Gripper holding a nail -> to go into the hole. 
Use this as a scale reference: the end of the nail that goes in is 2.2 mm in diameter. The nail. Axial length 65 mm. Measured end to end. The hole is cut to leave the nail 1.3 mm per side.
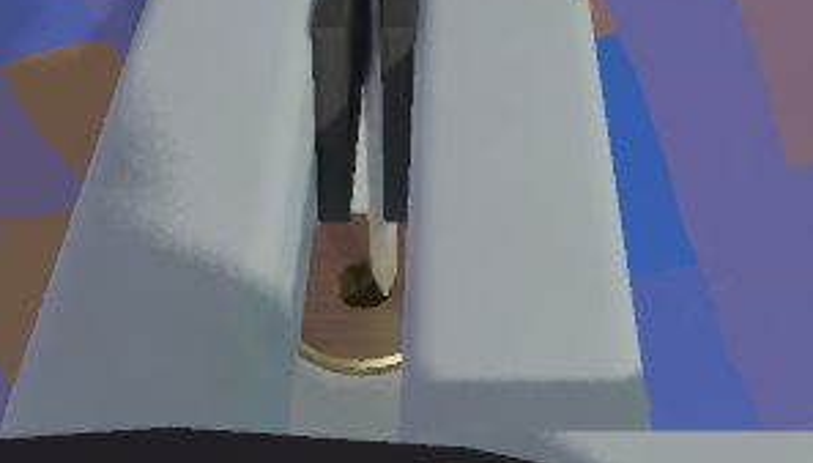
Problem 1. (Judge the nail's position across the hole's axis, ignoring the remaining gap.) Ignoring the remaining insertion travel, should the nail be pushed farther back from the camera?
Yes.

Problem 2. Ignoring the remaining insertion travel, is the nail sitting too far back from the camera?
No.

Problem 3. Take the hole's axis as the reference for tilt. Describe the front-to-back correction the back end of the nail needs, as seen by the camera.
Leaning toward the camera

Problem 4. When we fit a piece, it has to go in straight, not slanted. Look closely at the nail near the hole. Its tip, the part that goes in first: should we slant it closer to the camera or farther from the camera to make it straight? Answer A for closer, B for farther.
B

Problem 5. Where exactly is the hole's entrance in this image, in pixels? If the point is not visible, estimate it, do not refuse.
[364, 284]

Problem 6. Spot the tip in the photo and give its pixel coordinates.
[385, 295]

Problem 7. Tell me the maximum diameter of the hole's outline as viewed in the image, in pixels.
58 px

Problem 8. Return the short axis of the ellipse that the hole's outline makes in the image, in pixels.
48 px

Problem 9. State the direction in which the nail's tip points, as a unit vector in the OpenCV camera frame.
[0.00, 0.78, 0.63]

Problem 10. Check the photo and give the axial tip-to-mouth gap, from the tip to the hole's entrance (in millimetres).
0.9 mm

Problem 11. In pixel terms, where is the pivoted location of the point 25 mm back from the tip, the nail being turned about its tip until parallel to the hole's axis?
[376, 92]

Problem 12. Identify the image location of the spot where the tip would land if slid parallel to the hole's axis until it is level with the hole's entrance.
[385, 301]

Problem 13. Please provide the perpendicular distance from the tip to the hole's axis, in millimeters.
2.5 mm
